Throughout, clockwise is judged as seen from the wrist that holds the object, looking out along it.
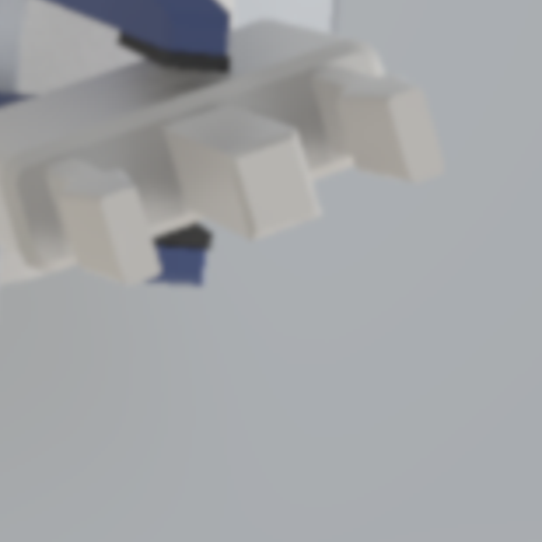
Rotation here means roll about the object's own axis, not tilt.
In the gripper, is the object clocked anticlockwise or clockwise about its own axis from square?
clockwise

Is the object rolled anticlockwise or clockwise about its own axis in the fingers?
clockwise

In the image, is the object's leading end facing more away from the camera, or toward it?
toward
